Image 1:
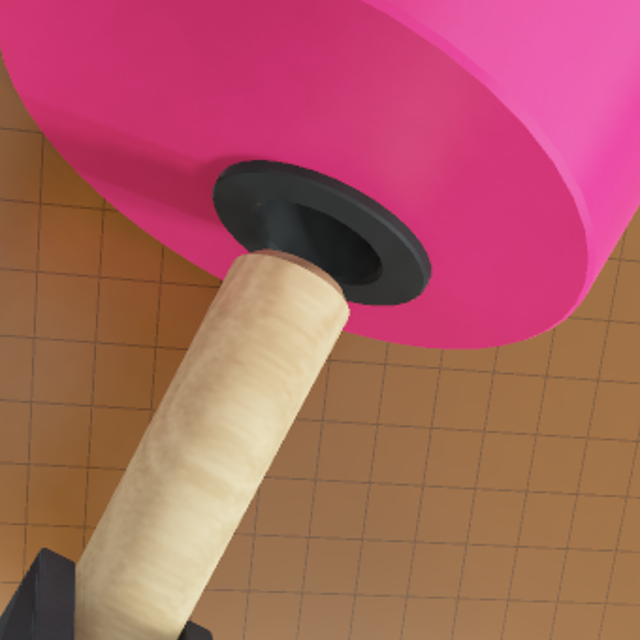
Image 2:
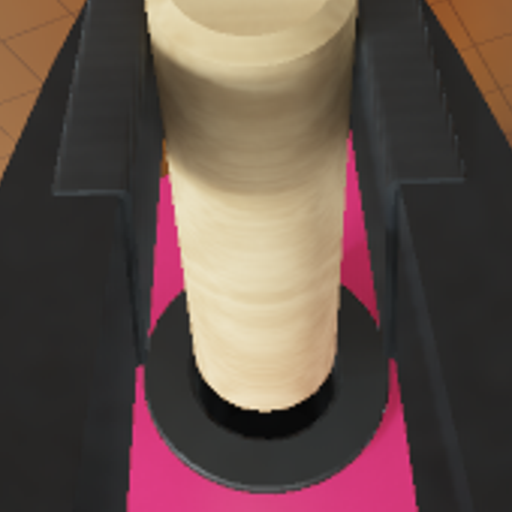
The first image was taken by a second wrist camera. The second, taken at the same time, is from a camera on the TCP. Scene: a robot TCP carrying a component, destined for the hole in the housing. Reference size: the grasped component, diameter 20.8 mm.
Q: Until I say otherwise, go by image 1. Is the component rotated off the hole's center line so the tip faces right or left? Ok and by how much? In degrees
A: Left, 1°

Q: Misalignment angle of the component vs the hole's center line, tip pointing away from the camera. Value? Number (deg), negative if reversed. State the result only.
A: 2

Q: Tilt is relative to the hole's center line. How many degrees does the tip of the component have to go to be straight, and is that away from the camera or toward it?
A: 2°, toward the camera
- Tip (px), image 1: (295, 280)
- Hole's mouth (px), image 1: (314, 245)
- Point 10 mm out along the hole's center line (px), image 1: (283, 302)
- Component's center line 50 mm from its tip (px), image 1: (151, 554)
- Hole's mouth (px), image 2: (265, 366)
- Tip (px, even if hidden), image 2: (264, 347)
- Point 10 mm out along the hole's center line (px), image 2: (264, 335)
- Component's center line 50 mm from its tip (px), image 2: (257, 165)
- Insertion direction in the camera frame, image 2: [0.05, 0.66, 0.75]
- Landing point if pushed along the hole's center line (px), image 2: (265, 366)
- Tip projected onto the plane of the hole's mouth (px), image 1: (314, 245)
